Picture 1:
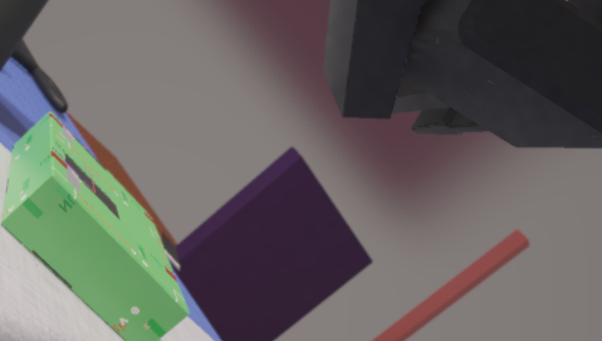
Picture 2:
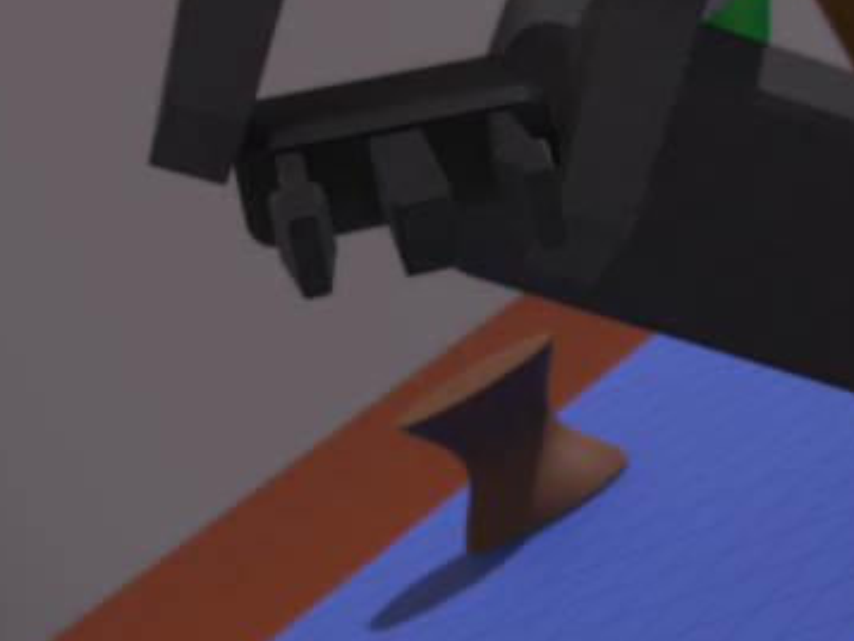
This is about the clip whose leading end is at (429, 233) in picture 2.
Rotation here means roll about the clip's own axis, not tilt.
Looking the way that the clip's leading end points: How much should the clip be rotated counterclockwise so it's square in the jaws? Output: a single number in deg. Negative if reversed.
27
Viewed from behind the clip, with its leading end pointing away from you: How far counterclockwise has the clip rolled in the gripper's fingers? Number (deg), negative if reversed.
-27
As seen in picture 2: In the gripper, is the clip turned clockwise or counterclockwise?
Counterclockwise
